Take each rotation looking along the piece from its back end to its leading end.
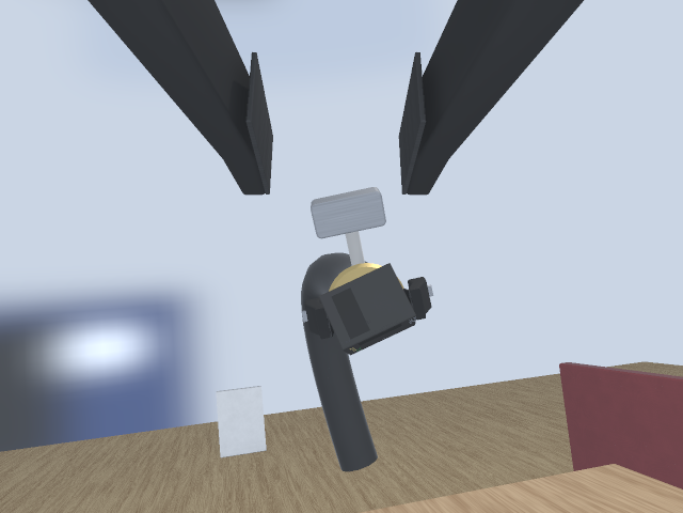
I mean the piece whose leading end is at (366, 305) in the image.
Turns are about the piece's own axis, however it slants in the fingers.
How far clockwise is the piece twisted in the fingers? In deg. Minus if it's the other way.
13.4
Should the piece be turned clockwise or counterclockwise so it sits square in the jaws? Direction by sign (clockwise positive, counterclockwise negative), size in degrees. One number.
-13.4
